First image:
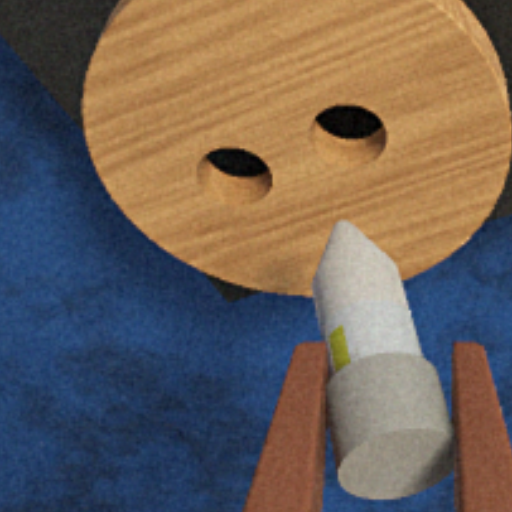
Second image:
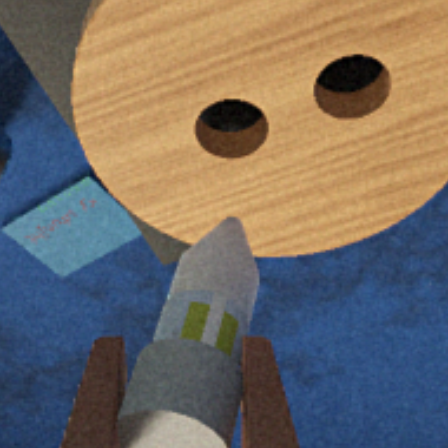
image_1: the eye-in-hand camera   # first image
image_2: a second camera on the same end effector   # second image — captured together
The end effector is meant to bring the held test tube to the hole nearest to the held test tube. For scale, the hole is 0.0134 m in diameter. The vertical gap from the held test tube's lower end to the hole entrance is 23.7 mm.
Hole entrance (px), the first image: (348, 136)
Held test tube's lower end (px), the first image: (342, 228)
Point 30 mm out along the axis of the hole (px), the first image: (339, 260)
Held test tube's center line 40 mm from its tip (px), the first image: (393, 442)
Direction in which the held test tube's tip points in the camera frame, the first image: [-0.21, -0.73, 0.65]
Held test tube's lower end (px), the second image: (232, 223)
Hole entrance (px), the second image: (231, 129)
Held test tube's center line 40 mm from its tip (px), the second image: (176, 423)
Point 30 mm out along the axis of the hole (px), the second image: (235, 248)
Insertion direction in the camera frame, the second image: [0.00, -0.75, 0.66]
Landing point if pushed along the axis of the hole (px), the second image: (230, 132)
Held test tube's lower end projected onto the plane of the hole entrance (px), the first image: (349, 133)
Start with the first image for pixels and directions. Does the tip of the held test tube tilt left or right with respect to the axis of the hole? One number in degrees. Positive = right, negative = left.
-12
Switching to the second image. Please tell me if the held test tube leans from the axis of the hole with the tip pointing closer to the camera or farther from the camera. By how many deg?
Farther, 1°
